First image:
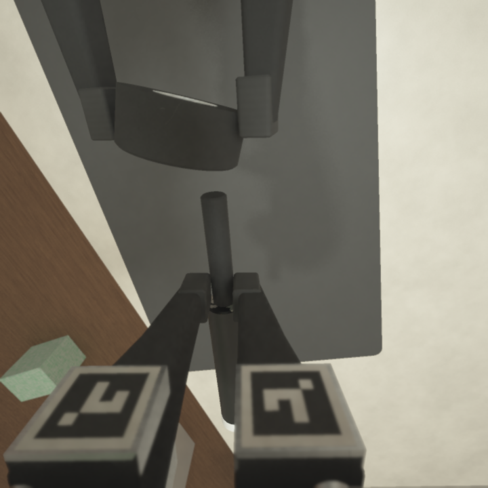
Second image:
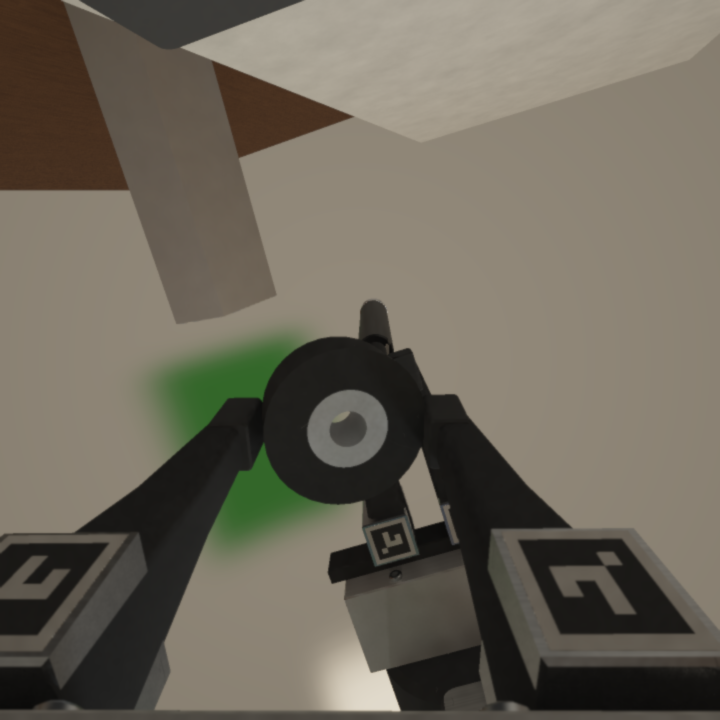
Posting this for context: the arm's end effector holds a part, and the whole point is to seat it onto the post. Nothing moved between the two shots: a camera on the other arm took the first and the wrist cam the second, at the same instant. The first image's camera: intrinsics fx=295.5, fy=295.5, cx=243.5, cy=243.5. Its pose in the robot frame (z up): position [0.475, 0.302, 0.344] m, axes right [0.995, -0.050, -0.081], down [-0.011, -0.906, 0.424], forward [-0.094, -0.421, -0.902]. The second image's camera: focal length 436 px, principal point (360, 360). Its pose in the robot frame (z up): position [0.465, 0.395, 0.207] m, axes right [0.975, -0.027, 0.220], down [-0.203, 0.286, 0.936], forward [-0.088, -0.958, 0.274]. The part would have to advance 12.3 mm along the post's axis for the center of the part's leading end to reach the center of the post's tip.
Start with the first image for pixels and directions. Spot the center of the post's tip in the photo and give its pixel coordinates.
(213, 194)
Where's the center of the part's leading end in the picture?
(179, 153)
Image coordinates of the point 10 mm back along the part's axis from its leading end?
(183, 120)
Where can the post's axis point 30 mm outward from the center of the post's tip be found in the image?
(202, 88)
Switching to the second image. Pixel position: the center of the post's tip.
(377, 396)
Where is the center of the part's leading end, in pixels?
(335, 406)
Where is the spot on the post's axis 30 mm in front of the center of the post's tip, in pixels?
(380, 449)
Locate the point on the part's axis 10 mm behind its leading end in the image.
(343, 420)
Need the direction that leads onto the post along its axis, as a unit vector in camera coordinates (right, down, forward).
[0.02, -0.32, 0.95]
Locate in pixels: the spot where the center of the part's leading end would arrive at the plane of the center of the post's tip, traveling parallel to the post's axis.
(338, 388)
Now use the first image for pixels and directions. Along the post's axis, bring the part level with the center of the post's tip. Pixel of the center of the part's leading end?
(184, 191)
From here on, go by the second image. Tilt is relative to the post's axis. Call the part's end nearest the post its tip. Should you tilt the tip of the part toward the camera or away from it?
toward
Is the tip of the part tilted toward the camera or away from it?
away
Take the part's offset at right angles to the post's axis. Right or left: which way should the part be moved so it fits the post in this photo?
right
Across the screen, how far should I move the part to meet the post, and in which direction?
11.5 mm to the right
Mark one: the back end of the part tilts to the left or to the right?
right
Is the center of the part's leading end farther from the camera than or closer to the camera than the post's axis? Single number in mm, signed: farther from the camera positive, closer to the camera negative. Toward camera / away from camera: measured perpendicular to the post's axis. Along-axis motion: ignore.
-1.7
